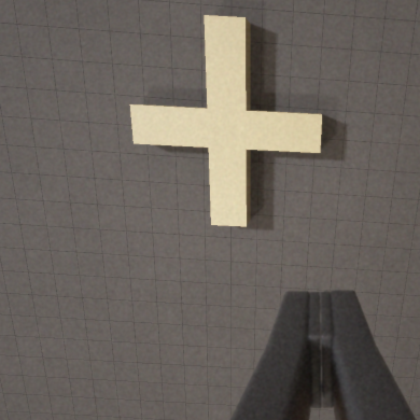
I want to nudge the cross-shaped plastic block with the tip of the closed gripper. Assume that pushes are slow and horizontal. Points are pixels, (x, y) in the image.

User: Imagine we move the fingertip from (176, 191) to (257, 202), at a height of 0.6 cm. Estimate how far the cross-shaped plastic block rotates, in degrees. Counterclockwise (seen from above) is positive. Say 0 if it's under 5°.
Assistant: 30
